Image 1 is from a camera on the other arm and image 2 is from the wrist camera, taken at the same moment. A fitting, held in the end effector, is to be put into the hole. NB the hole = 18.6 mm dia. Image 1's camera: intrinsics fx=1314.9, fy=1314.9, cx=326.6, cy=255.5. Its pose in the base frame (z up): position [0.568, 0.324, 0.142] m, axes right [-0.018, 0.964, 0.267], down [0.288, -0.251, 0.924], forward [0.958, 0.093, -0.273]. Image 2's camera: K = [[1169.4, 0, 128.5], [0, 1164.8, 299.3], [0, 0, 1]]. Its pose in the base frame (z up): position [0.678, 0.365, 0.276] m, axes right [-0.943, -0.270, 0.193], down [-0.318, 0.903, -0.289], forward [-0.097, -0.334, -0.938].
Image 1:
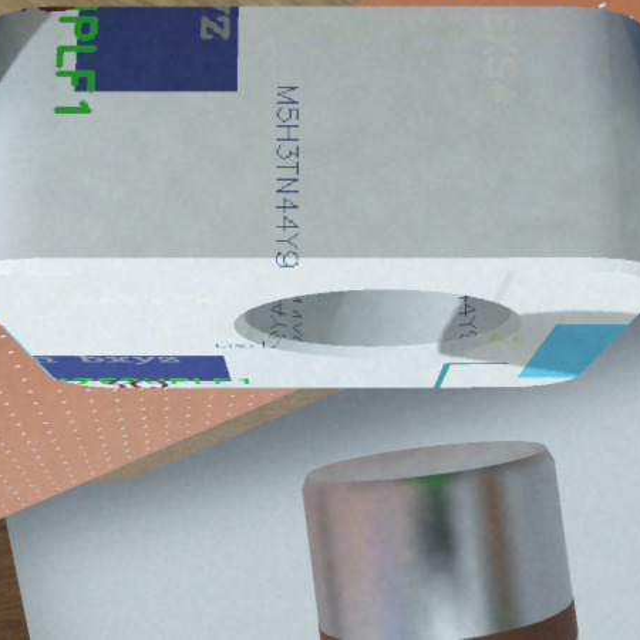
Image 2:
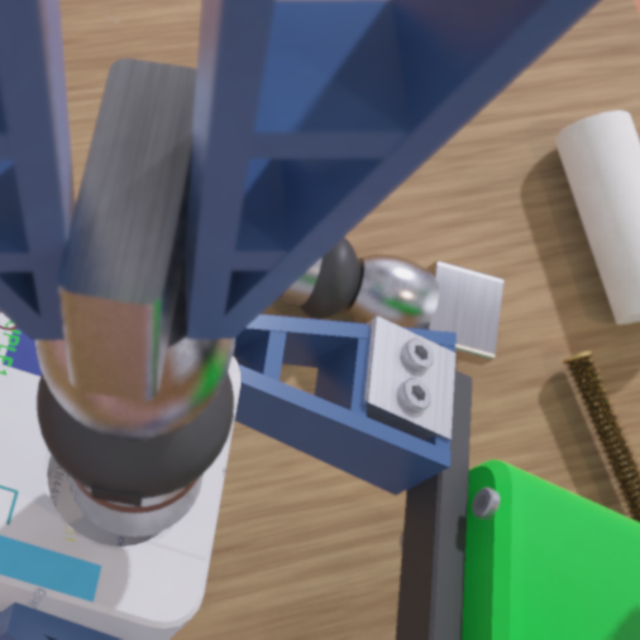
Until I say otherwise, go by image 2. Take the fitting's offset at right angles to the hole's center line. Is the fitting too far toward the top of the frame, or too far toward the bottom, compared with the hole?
Too far toward the bottom
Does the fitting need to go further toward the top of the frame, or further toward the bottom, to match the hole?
Further toward the top
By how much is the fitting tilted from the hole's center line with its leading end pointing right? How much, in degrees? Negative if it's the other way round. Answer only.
15
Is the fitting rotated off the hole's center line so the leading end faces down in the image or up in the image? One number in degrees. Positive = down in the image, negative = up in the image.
-4
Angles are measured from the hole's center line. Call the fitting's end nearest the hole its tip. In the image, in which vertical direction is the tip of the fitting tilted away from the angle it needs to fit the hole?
Up
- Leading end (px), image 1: [425, 459]
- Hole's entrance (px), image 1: [377, 327]
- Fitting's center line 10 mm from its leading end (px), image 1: [445, 609]
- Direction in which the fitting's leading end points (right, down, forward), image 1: [-0.13, -0.99, 0.04]
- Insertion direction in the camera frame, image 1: [0.00, -0.96, 0.29]
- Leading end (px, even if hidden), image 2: [135, 472]
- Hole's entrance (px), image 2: [116, 478]
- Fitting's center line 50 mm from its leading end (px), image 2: [134, 278]
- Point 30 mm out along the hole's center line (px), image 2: [182, 373]
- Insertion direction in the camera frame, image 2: [-0.26, 0.52, 0.82]
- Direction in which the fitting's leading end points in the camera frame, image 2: [0.01, 0.47, 0.88]
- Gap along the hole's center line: 9.3 mm
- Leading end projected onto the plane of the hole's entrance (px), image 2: [116, 500]
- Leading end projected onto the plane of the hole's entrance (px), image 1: [422, 324]
